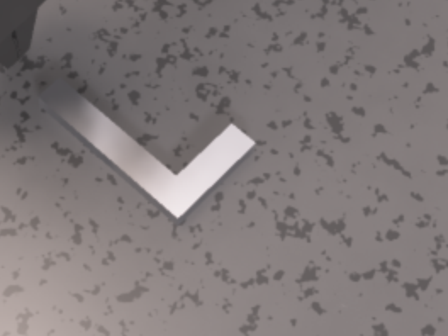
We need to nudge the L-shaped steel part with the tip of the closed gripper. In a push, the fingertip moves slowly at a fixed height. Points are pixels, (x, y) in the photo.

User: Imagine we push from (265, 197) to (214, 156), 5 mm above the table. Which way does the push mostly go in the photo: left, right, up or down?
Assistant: left

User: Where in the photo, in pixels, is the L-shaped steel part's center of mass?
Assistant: (145, 153)

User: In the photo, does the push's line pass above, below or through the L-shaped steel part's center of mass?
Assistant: Above it

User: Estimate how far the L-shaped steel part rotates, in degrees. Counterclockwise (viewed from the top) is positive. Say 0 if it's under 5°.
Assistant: 8
